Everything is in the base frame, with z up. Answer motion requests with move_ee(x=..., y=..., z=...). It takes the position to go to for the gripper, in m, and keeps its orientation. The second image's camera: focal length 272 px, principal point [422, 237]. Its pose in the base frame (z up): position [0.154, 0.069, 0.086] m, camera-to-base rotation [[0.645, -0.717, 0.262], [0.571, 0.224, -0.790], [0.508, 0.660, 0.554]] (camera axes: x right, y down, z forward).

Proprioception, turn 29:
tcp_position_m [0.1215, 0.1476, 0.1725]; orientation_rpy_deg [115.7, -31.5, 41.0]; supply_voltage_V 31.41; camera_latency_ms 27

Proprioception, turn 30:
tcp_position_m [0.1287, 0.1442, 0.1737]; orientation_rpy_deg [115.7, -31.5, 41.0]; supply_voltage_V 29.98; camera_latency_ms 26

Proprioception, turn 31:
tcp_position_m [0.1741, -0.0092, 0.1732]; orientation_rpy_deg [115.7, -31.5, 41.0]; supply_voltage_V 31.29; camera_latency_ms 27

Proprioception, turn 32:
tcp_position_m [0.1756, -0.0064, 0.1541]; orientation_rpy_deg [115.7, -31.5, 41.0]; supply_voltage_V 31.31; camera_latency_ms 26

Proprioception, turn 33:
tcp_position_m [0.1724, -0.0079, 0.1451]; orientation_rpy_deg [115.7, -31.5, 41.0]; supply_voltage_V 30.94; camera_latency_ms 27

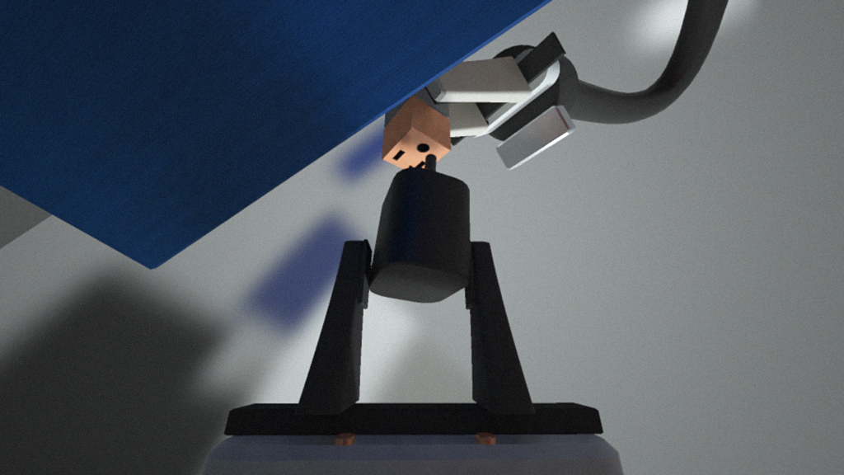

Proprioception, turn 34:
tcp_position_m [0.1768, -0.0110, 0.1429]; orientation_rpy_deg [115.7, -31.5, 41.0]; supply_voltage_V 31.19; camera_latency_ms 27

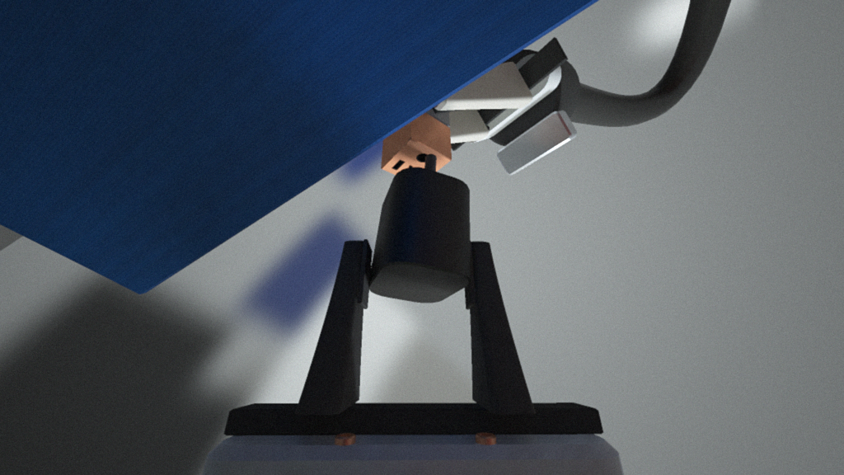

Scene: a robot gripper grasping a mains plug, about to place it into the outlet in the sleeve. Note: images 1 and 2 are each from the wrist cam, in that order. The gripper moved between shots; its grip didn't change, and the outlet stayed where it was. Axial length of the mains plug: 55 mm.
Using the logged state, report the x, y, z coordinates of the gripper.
[0.1768, -0.0110, 0.1429]

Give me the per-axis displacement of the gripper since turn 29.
[0.0553, -0.1586, -0.0296]

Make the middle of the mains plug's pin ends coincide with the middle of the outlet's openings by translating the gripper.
move_ee(x=0.1778, y=-0.0209, z=0.1431)
